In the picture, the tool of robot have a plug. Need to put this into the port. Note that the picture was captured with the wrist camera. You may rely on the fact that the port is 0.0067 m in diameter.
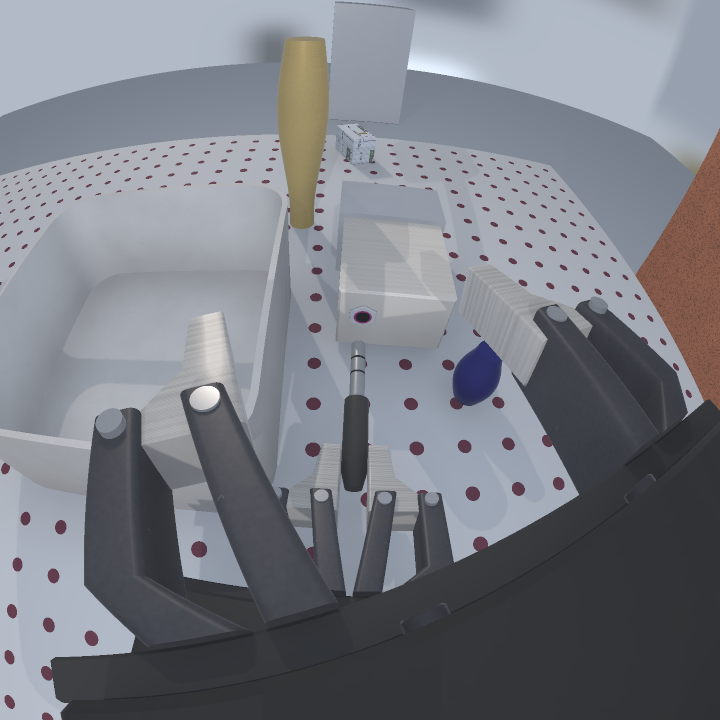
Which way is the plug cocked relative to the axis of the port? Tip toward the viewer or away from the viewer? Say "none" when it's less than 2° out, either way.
none
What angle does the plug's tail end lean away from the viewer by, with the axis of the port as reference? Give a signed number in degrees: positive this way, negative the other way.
0
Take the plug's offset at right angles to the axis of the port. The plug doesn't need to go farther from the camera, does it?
No, it doesn't.
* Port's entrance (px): x=362, y=317
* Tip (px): x=358, y=343
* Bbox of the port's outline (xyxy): [355, 312, 369, 322]
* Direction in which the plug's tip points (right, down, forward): [0.04, -0.81, 0.59]
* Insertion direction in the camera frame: [0.02, -0.80, 0.59]
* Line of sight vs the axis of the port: 48°
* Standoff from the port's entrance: 11.4 mm
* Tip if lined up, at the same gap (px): x=362, y=336
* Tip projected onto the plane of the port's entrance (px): x=359, y=324
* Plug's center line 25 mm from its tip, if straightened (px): x=357, y=390
